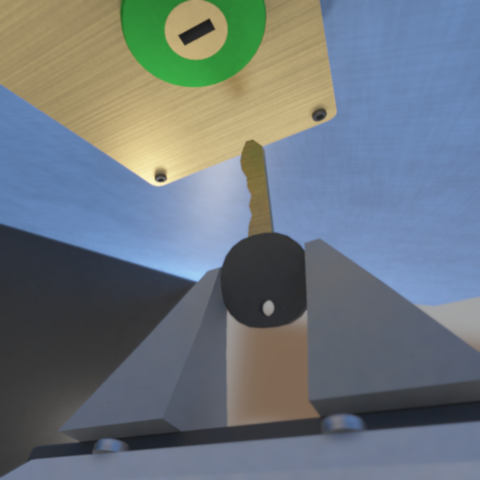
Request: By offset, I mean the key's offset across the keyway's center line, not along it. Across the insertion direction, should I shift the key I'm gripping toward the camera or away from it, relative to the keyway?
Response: I should shift it toward the camera.
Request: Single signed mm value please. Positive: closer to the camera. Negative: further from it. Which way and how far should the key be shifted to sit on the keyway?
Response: 32.3
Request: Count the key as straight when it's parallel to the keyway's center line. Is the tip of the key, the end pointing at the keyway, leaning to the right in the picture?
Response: Yes
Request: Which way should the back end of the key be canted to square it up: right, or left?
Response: It should be canted right.
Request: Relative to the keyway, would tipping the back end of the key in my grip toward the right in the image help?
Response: Yes
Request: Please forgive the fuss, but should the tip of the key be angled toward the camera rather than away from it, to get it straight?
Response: No
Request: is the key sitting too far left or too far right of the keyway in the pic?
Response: too far right
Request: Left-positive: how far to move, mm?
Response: 7.4 mm
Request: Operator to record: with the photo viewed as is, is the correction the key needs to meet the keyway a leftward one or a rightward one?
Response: Leftward
